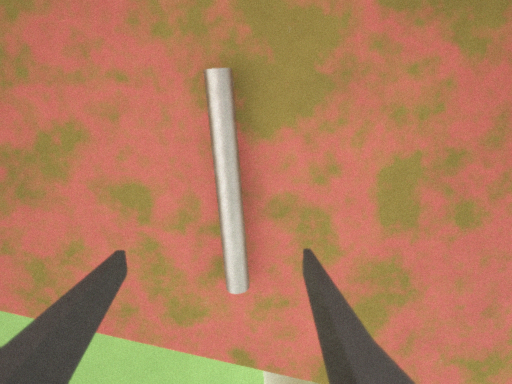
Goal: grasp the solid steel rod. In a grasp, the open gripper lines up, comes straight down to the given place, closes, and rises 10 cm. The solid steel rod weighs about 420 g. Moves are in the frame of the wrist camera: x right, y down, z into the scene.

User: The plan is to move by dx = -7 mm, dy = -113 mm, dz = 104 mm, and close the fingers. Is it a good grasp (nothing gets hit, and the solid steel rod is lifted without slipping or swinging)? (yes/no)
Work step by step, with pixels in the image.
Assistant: Open fingertips: [172, 68] and [273, 68]
Their height above the table: 8 mm
Way in: clear.
The fingers overlap it by 12 mm from their tips.
Width at the pads: 19 mm
Once gripped, the pads press on it head-on.
Weight: about 420 g
Center of mass: [228, 188], 86 mm horizontally from the middle of where it's gripped
That's more twist than the pads can resist.
Answer: no

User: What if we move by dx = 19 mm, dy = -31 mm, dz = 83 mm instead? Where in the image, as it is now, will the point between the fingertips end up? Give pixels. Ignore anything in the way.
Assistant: [259, 185]

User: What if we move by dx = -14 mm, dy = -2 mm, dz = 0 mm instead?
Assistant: [178, 254]
